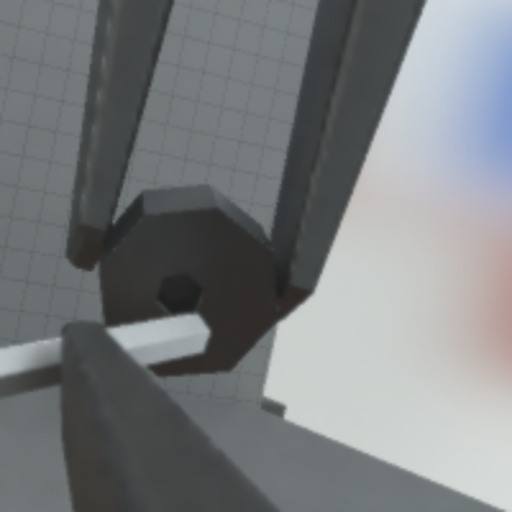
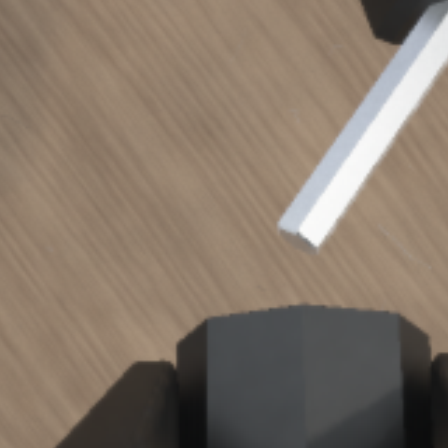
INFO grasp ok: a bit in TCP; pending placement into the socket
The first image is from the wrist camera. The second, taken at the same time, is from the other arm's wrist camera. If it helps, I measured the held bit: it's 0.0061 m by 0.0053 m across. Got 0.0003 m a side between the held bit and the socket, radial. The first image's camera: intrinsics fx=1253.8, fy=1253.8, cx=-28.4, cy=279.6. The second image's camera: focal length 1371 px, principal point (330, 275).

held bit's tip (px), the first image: (192, 333)
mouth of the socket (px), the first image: (180, 295)
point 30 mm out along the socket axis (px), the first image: (191, 367)
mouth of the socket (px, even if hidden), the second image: (312, 340)
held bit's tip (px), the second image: (296, 241)
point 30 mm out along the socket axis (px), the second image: (305, 91)
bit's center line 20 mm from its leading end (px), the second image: (389, 106)
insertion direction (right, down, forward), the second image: [0.03, 0.95, -0.30]
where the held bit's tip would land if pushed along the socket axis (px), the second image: (298, 343)
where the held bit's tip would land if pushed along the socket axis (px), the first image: (187, 307)
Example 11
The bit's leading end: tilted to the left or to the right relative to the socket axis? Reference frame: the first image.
right
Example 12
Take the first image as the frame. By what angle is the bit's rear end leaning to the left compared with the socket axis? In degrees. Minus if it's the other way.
30
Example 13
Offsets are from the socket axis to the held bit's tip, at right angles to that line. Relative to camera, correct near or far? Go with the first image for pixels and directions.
Near
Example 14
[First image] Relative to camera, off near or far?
Far
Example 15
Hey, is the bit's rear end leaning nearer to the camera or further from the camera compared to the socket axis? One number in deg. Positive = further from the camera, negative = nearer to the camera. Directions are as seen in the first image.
-18
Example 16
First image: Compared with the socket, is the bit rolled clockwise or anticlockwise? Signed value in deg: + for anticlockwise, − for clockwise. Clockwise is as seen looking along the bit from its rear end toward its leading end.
1
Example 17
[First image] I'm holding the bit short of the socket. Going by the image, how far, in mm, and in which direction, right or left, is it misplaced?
0.8 mm, right
